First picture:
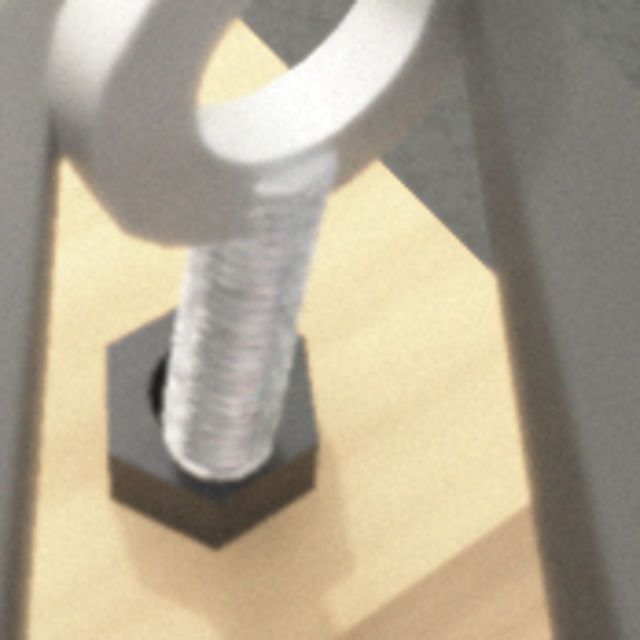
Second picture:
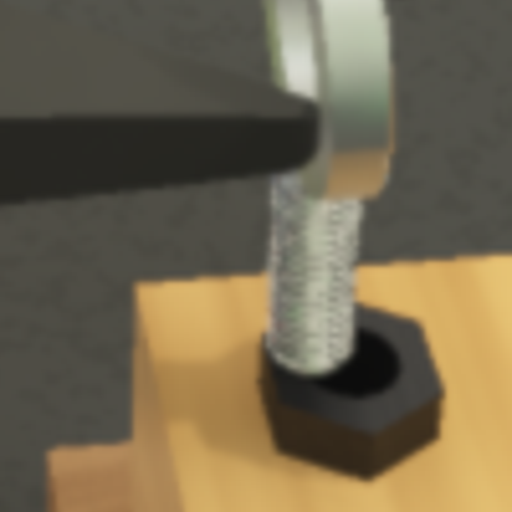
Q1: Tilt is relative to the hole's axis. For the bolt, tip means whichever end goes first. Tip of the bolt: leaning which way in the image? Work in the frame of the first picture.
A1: Left
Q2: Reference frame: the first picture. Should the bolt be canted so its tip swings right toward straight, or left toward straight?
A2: Right
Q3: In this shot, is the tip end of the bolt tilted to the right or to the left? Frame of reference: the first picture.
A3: It's tilted to the left.
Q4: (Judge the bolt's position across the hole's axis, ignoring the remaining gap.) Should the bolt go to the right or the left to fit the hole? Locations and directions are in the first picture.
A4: It should go to the left.
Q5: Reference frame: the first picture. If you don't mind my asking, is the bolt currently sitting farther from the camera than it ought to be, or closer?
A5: closer
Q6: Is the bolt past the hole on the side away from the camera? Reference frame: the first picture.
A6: No
